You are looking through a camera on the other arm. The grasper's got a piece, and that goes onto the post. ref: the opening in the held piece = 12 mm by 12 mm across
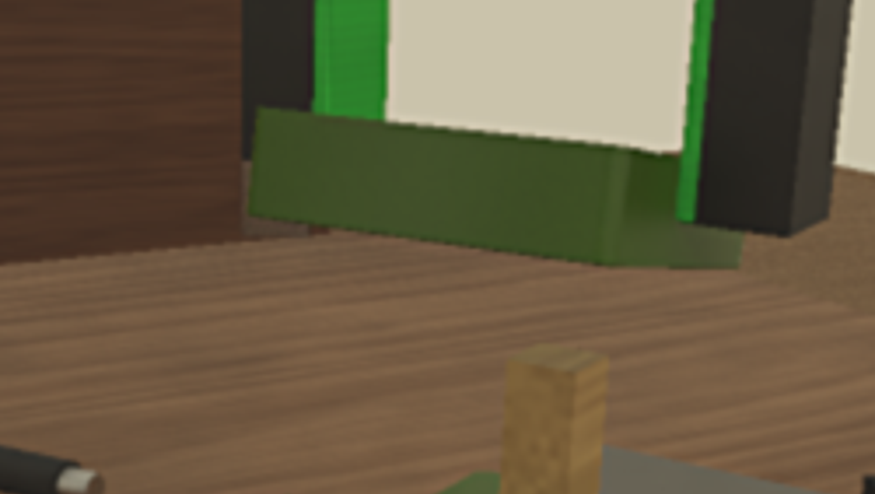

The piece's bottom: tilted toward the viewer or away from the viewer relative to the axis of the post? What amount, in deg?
toward, 10.3°
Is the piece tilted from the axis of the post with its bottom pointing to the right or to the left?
left
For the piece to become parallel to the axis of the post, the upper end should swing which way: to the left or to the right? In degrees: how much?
left, 3.9°
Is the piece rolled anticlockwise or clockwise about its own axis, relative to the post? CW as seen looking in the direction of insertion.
anticlockwise
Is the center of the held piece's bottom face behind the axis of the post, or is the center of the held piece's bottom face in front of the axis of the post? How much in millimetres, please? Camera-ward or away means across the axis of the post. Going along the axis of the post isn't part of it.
in front, 12.8 mm
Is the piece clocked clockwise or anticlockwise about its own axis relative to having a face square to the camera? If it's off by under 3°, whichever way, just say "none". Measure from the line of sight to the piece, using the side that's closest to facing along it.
clockwise
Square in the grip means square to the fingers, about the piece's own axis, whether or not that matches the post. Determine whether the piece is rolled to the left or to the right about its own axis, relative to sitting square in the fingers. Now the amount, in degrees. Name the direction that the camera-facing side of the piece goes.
right, 1.3°
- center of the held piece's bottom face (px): [503, 244]
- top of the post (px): [558, 357]
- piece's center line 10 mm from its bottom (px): [514, 159]
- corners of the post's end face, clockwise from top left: [506, 359], [541, 342], [609, 355], [576, 372]
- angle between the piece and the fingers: 11.0°
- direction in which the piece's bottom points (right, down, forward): [-0.12, 0.99, 0.12]
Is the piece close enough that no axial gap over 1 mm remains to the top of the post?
no
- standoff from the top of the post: 17.1 mm
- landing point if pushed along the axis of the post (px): [496, 382]
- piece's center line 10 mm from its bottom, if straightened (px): [508, 160]
